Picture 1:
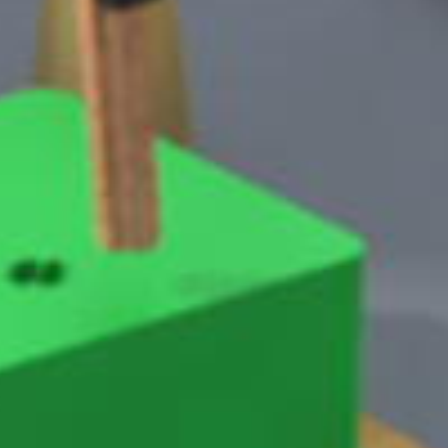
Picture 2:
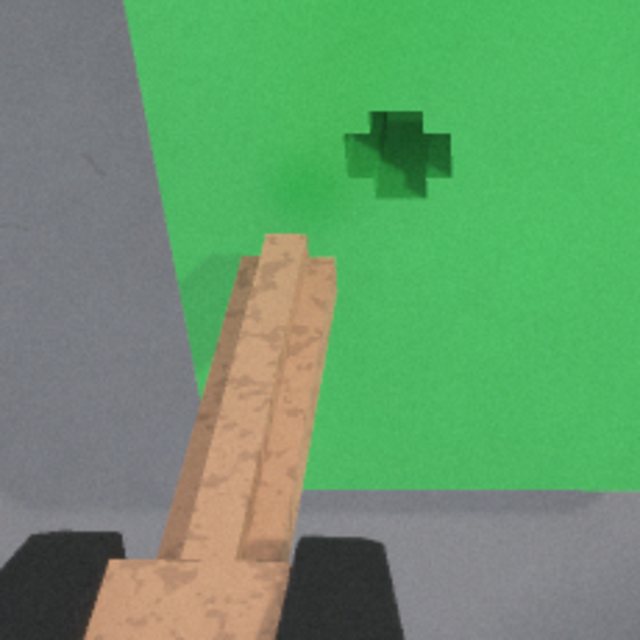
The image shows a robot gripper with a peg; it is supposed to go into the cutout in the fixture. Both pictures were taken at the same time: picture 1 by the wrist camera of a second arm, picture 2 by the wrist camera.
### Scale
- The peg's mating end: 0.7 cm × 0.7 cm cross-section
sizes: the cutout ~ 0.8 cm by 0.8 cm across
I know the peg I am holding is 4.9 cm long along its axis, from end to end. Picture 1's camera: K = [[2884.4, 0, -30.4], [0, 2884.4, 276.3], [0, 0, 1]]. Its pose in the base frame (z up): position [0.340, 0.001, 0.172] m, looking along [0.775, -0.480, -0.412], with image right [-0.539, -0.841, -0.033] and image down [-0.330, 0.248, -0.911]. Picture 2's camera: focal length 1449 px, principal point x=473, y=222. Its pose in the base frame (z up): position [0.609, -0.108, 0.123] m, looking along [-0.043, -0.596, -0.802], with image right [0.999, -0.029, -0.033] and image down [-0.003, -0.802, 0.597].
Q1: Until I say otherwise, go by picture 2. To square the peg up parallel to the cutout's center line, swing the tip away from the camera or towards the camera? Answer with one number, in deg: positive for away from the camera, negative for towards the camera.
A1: -3.8
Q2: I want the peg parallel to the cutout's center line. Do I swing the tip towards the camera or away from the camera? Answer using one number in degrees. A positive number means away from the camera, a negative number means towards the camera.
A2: -3.8
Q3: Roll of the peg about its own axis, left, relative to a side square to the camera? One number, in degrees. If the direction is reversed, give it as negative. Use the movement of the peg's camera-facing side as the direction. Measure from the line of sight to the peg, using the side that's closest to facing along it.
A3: 14.7
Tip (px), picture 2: x=290, y=269
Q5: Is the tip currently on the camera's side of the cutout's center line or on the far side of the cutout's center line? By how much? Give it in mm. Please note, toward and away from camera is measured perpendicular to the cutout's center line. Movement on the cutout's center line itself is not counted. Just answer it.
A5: Far side, 8.7 mm
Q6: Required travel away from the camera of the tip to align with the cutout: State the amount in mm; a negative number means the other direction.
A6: -8.7
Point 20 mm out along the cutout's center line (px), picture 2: x=375, y=330
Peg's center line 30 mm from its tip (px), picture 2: x=223, y=562
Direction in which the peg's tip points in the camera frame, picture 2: [0.03, -0.54, 0.84]
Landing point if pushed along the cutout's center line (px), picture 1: x=129, y=280
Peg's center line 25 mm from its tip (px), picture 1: x=113, y=43
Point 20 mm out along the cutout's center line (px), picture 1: x=35, y=113
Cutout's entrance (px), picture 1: x=39, y=272
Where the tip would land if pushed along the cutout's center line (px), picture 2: x=298, y=231
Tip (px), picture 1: x=128, y=243
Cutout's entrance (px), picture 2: x=398, y=156
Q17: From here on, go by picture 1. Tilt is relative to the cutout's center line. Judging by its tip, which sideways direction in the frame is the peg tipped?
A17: Right
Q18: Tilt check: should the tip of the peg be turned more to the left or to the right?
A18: left
